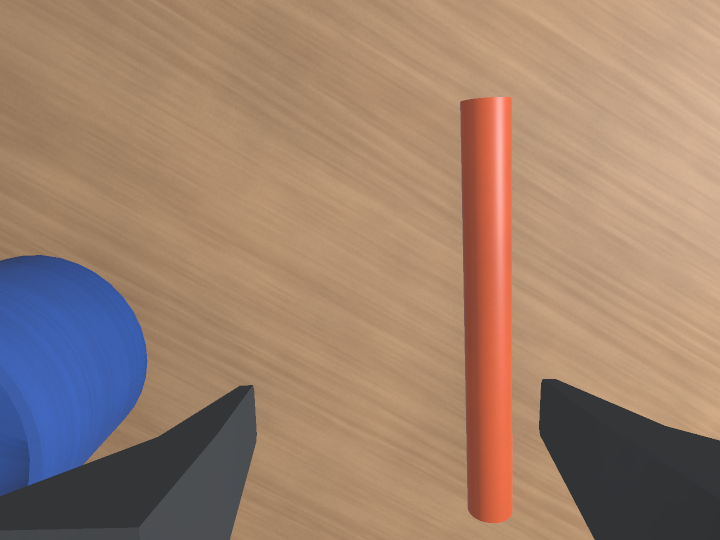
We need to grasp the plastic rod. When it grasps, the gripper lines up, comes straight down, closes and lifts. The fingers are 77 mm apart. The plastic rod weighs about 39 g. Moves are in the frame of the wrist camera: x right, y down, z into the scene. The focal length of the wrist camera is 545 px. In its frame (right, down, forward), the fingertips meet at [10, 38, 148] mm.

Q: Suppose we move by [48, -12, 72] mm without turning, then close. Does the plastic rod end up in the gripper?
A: Yes

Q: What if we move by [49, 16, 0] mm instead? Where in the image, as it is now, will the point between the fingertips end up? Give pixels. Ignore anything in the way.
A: [578, 467]

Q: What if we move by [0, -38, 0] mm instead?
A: [397, 266]

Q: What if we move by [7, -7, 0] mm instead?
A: [424, 383]

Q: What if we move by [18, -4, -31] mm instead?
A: [493, 427]
